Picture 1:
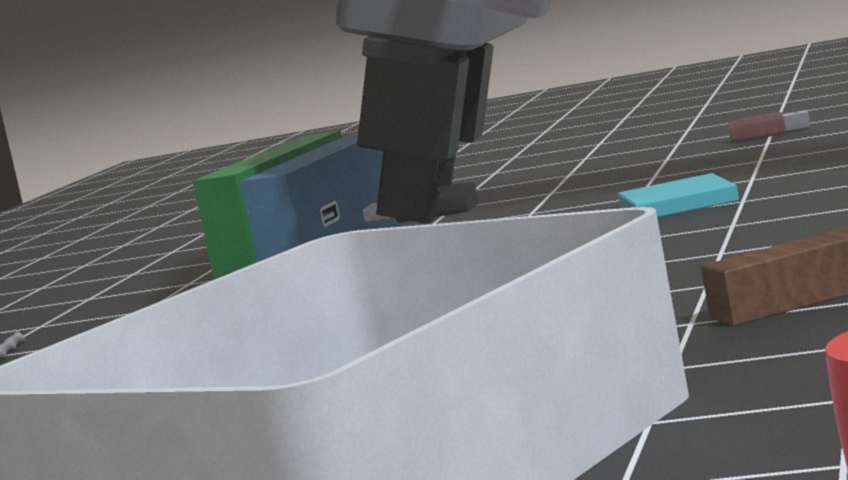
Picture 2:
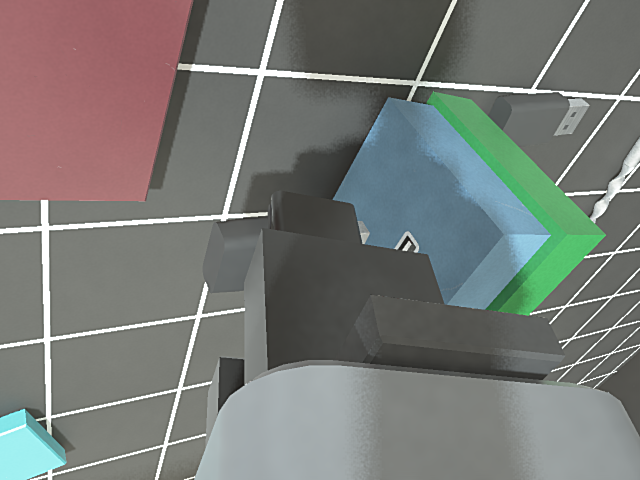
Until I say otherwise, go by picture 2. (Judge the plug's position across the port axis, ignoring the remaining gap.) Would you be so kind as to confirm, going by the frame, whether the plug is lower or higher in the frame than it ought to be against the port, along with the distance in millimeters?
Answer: Higher, 3.7 mm

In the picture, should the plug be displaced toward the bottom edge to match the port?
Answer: Yes

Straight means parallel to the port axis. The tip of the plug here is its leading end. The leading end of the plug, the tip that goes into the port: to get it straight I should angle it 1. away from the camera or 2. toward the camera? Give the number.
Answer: 1

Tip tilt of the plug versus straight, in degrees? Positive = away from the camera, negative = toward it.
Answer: -4°

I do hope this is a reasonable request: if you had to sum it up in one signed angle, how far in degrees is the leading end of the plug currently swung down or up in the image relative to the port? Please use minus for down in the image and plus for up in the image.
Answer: +5°

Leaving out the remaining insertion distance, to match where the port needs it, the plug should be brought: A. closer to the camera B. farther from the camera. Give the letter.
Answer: B

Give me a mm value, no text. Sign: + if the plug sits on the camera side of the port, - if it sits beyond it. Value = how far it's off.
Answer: 2.5
